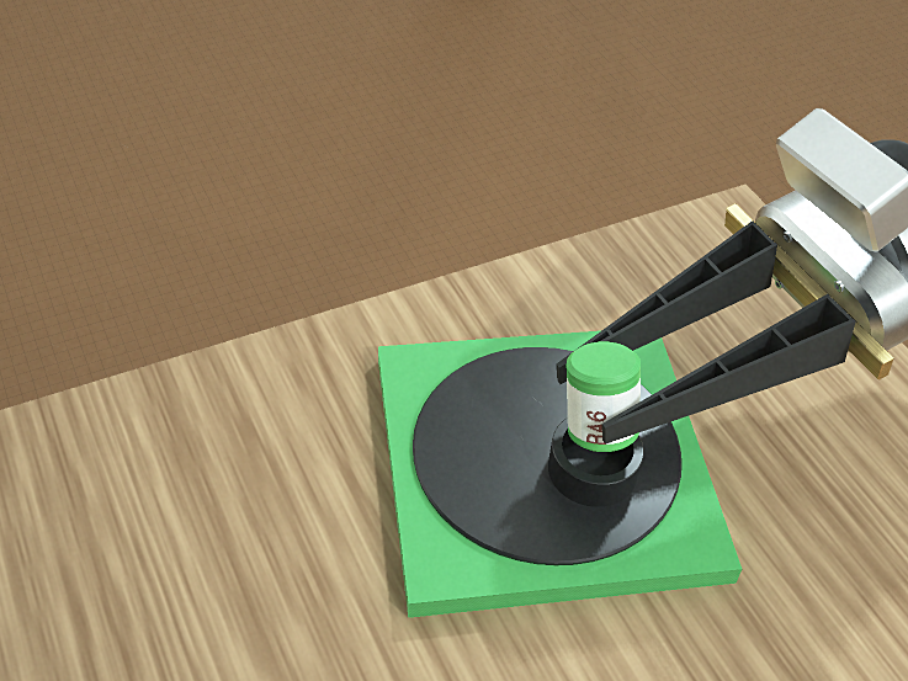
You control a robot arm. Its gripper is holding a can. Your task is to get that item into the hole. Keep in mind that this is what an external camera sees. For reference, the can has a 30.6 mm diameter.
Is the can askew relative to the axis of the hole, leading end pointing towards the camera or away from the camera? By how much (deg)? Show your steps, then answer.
If it were straight, the can would be seen about 39° from end-on
It's seen about 52° from end-on
Its rear end leans 52 - 39 = 13° away from the camera, so its leading end points towards the camera
=> Towards, 13°

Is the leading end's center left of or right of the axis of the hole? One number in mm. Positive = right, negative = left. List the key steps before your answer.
Leading end at (603, 432), hole at (597, 446)
Gap along the axis ≈ 10.3 mm
Pushed straight in, it lands at (600, 447)
Its miss has a component of 2.7 px right
Scale that way ≈ 2.31 px/mm
Offset = 2.7 / 2.31 = 1.2 mm
=> 1.2

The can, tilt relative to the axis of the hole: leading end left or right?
Right

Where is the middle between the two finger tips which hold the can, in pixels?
(580, 403)

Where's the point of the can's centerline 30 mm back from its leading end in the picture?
(603, 375)

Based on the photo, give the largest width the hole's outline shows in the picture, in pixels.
73 px

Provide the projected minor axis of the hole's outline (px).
56 px

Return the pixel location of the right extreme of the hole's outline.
(633, 454)

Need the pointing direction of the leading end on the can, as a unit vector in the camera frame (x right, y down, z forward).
[0.06, 0.84, 0.54]

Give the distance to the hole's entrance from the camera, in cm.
49.3 cm

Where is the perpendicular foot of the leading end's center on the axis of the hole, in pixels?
(601, 431)
